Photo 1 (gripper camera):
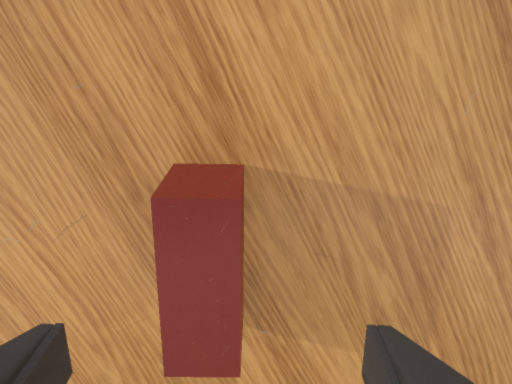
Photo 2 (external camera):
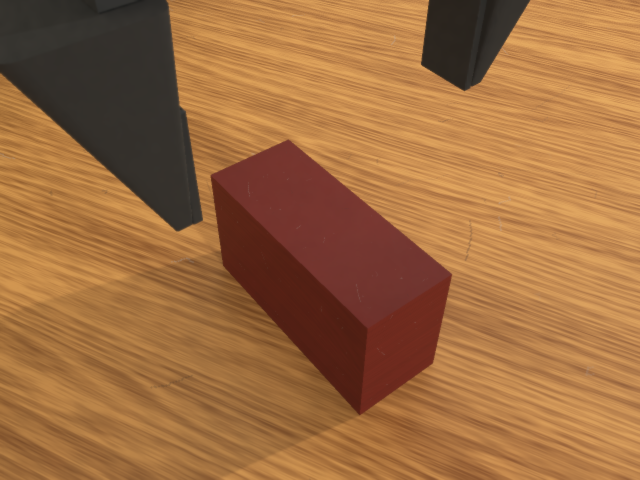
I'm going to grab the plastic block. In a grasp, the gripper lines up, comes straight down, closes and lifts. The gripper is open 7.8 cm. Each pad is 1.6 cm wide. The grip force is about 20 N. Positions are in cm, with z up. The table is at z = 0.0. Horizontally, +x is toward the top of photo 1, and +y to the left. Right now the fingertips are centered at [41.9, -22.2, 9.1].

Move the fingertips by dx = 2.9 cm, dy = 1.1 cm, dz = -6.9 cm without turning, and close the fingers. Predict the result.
It's held firmly, and lifts cleanly.

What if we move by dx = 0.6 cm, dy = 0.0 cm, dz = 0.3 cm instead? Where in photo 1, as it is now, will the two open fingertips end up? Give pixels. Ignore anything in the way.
[59, 337] and [368, 338]

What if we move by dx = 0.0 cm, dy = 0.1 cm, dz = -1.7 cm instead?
[88, 308] and [344, 309]
